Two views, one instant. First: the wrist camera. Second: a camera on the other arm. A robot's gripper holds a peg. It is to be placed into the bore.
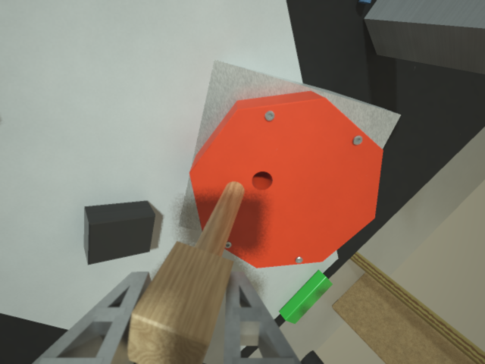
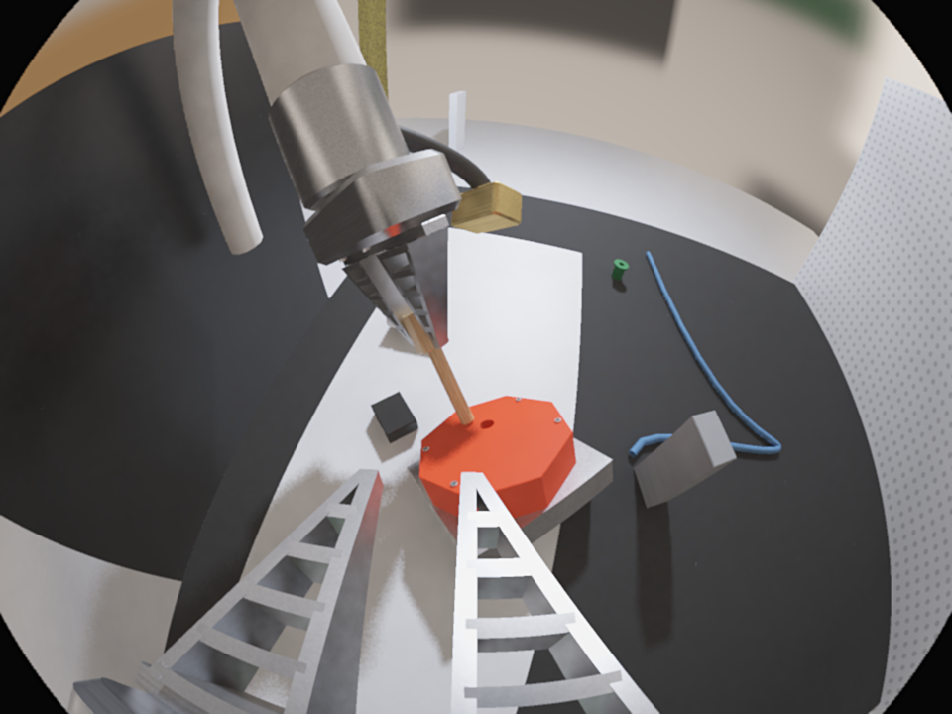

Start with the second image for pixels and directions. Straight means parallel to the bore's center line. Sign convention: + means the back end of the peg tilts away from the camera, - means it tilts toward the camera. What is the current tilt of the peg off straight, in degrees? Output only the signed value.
+9
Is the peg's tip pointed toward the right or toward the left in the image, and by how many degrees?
Toward the right, 7°
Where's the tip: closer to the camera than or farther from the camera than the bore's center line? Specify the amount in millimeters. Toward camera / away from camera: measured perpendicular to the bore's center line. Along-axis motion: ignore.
Farther, 8.2 mm
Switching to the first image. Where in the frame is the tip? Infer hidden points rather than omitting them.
[235, 189]
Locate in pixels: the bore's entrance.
[262, 180]
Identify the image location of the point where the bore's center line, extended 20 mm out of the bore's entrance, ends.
[266, 201]
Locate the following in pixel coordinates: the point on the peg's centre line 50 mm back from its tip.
[204, 260]
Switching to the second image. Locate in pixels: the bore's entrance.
[486, 424]
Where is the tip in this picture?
[468, 422]
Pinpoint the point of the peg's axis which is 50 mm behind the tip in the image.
[436, 354]
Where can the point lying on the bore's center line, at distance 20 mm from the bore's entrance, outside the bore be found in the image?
[478, 398]
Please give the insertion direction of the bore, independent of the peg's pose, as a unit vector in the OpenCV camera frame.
[0.26, 0.89, 0.38]
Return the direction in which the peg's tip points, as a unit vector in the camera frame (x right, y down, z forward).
[0.39, 0.89, 0.23]
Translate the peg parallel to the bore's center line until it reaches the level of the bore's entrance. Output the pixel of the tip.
[468, 423]
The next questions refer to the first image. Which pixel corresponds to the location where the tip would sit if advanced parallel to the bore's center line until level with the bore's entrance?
[235, 188]
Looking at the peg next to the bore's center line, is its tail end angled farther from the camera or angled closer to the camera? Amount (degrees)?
Closer, 1 degree
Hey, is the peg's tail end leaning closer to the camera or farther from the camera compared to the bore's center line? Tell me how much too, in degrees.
Closer, 1 degree
